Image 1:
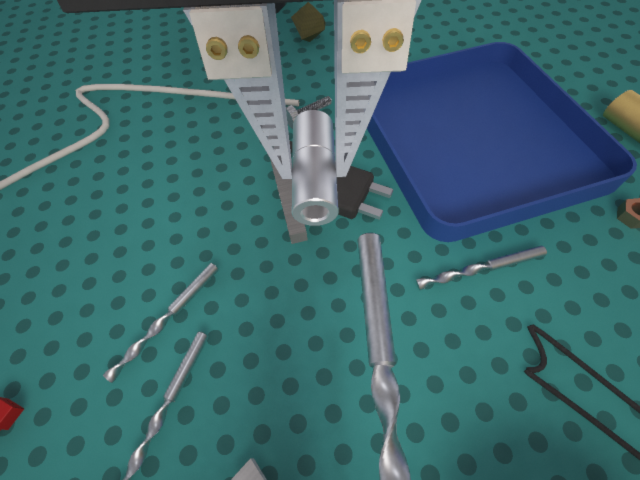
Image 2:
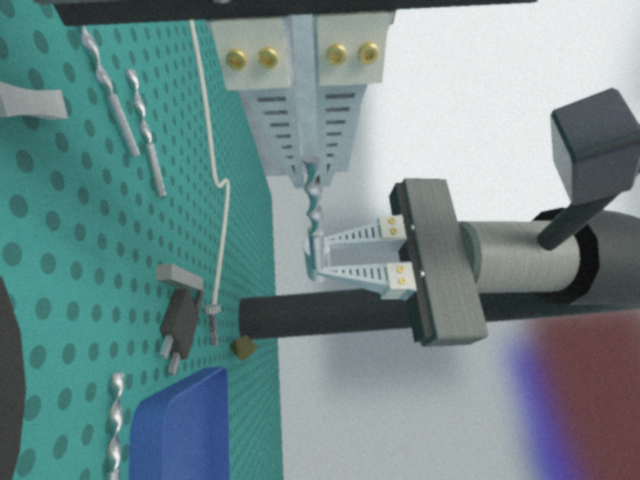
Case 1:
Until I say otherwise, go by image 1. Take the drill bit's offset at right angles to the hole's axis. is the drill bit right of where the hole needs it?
yes
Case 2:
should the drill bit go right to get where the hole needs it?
no
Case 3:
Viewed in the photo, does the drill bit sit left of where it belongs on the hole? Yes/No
No
